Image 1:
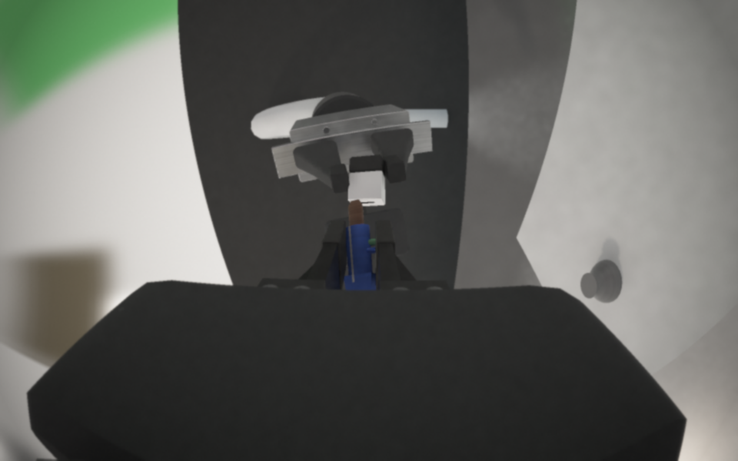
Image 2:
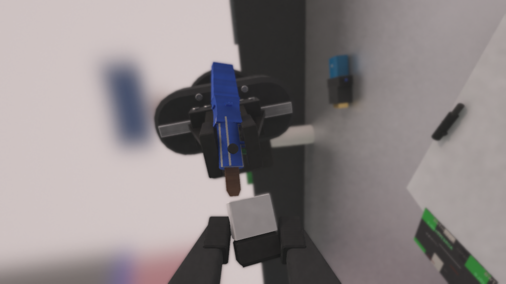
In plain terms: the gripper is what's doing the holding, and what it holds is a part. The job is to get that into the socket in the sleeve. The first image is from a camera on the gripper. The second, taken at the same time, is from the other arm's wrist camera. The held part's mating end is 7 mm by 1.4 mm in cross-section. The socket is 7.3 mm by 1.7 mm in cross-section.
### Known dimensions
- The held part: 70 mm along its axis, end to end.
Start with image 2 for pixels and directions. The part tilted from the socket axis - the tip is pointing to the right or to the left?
Left
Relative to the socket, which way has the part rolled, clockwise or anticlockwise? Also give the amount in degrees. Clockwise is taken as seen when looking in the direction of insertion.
Can't tell exactly from this view: probably between 2 degrees clockwise and 28 degrees anticlockwise. I'd look again from closer, or from another side.
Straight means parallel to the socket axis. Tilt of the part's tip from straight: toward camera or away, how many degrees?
Toward, 5°
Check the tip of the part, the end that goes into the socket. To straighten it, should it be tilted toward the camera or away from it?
Away from it
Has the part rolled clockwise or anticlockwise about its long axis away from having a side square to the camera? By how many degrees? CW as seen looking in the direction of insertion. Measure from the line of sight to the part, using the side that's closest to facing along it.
Hard to tell from this view: somewhere between 10 degrees anticlockwise and 40 degrees anticlockwise. A closer look or another angle would help.
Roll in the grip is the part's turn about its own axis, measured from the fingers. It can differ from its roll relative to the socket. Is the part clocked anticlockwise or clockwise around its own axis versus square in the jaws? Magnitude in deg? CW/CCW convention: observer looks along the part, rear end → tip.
Can't tell exactly from this view: probably between 6 degrees anticlockwise and 36 degrees anticlockwise. I'd look again from closer, or from another side.
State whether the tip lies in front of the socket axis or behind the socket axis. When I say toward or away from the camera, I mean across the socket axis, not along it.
Behind
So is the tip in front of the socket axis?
No
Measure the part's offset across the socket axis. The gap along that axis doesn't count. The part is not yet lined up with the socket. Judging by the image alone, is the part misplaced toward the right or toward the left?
Toward the left
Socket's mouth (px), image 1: (366,202)
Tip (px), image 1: (355,200)
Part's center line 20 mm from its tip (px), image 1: (358,242)
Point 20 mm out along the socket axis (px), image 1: (366,242)
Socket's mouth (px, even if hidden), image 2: (247,198)
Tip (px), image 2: (234,196)
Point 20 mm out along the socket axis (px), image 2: (237,151)
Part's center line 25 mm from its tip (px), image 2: (229,143)
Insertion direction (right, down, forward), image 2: [0.21, 0.95, -0.23]
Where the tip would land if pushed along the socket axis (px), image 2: (235,201)
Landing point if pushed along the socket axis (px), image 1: (355,195)
